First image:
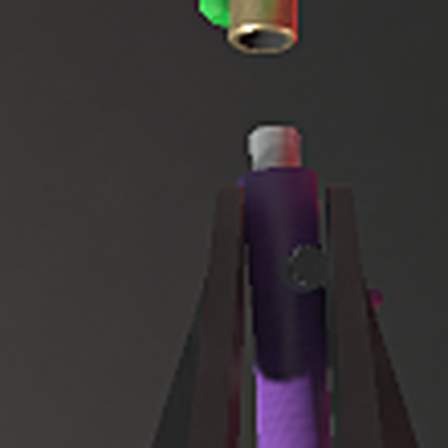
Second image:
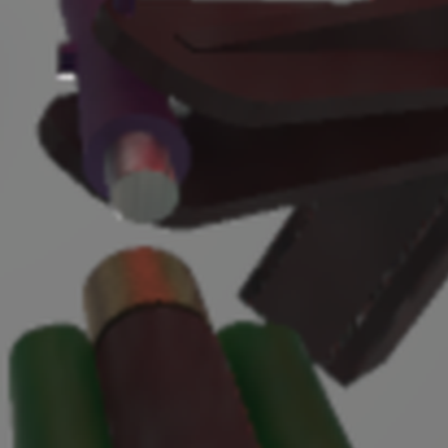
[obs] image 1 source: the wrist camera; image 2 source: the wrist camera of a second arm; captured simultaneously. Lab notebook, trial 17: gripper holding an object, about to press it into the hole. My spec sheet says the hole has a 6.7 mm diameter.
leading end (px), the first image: (274, 133)
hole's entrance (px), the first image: (262, 40)
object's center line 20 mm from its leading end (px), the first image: (286, 288)
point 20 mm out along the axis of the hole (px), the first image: (261, 185)
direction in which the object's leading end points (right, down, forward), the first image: [-0.08, -0.90, 0.44]
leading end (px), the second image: (144, 197)
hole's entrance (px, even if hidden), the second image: (138, 293)
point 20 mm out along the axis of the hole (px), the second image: (103, 167)
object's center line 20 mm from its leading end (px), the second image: (119, 88)
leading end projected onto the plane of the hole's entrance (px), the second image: (175, 289)
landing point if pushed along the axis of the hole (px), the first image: (274, 33)
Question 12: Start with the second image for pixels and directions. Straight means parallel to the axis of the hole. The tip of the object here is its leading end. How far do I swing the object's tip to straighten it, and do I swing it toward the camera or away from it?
3°, toward the camera
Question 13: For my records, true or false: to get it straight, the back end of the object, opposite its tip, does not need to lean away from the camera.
False
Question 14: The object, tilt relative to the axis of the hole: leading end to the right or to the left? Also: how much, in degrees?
3° left
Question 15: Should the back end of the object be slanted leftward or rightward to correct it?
It should be slanted leftward.
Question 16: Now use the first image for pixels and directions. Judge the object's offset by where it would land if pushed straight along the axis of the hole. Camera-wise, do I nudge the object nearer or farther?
farther
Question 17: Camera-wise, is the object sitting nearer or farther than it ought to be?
nearer
